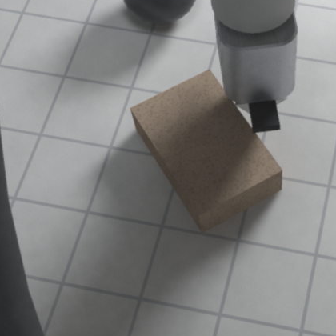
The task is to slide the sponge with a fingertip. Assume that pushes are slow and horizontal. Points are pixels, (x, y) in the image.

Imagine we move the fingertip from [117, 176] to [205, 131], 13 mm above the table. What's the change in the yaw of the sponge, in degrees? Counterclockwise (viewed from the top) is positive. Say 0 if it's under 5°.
-33
